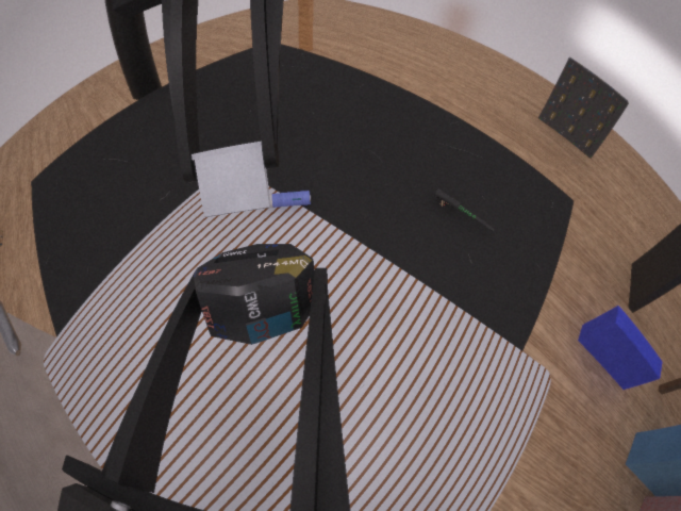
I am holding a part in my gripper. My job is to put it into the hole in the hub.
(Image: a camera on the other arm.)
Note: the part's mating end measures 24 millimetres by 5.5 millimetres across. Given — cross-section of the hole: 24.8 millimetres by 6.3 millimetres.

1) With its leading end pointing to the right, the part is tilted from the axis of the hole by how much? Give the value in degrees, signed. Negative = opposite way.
0
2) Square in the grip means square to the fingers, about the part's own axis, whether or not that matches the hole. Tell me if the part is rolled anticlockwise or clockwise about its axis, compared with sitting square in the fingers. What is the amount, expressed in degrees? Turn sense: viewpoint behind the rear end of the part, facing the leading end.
3° anticlockwise
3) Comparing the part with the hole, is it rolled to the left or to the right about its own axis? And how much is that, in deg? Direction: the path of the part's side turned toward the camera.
0°
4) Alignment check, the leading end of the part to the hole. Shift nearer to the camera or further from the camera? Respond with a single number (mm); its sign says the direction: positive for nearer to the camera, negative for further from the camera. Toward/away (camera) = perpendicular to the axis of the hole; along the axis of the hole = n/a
0.0
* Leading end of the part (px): x=237, y=211
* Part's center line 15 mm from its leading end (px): x=231, y=169
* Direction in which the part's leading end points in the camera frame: [0.09, 0.93, 0.37]
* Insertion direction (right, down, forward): [0.09, 0.93, 0.37]
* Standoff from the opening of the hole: 17.4 mm
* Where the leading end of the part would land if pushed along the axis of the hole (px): x=246, y=256
